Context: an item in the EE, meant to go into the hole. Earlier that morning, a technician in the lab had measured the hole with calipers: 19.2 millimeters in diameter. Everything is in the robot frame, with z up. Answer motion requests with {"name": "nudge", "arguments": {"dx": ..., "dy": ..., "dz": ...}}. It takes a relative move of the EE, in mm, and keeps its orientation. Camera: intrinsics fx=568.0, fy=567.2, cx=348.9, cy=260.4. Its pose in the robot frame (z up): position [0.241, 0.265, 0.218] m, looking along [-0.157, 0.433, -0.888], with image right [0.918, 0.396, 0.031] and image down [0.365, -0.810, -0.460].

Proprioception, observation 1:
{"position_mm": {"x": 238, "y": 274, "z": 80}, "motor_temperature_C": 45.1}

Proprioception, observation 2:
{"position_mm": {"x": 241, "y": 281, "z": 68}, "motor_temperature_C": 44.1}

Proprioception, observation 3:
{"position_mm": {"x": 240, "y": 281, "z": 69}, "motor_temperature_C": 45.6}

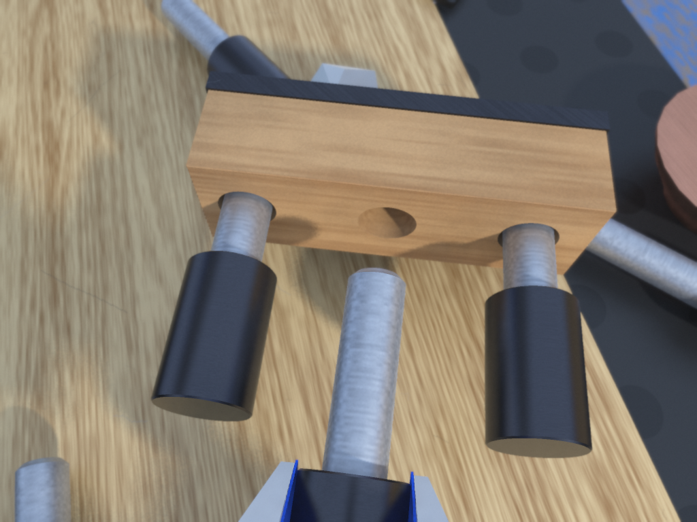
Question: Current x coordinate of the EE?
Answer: 240 mm

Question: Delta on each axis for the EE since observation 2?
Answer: {"x": -1, "y": 0, "z": 1}

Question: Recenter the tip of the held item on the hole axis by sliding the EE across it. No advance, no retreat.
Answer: {"name": "nudge", "arguments": {"dx": 2, "dy": 1, "dz": -17}}
